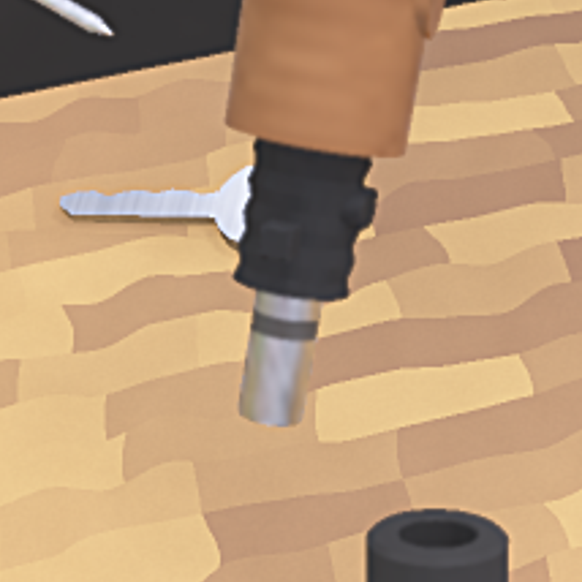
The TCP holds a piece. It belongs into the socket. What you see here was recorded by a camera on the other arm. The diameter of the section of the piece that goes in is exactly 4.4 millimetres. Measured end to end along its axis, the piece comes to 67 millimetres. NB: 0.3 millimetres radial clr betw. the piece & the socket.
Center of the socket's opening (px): (437, 532)
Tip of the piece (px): (269, 415)
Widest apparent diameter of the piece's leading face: 66 px
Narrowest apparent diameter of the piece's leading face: 20 px
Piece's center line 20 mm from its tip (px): (319, 116)
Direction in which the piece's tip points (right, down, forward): [-0.18, 0.96, 0.22]
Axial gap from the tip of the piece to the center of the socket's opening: 6 mm
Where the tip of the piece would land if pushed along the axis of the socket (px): (270, 494)
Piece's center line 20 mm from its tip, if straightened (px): (267, 111)
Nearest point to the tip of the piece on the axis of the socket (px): (439, 448)

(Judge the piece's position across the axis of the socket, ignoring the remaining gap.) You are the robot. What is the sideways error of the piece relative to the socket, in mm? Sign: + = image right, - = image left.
-11 mm

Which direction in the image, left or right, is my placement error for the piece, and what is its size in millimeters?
Left, 11 mm

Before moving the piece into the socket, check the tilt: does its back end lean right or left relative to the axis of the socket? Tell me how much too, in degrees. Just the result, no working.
Right, 9 deg

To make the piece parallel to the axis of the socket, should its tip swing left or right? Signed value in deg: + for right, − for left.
+9

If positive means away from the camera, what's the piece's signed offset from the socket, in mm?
+7 mm
